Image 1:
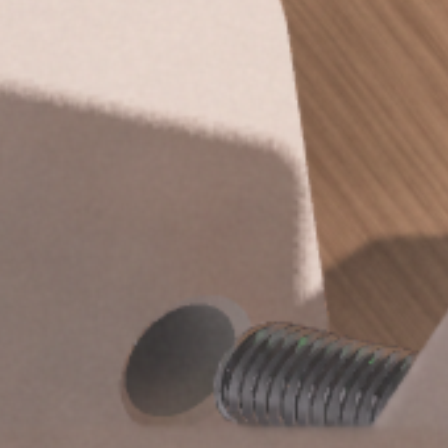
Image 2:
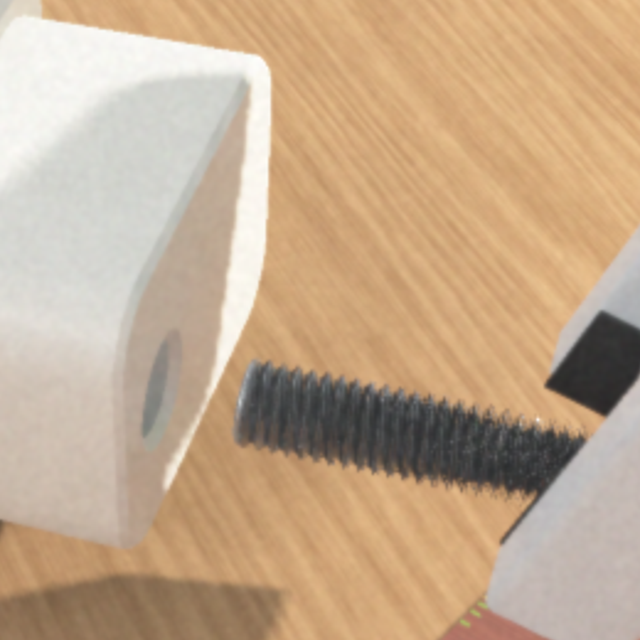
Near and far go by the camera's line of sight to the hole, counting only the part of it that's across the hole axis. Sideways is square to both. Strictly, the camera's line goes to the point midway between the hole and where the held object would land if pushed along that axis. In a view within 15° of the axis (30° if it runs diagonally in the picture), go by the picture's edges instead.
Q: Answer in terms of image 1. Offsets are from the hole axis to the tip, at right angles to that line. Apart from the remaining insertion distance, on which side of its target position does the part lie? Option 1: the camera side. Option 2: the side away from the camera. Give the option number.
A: 1
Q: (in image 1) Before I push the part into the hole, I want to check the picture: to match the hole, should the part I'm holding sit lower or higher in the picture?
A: lower
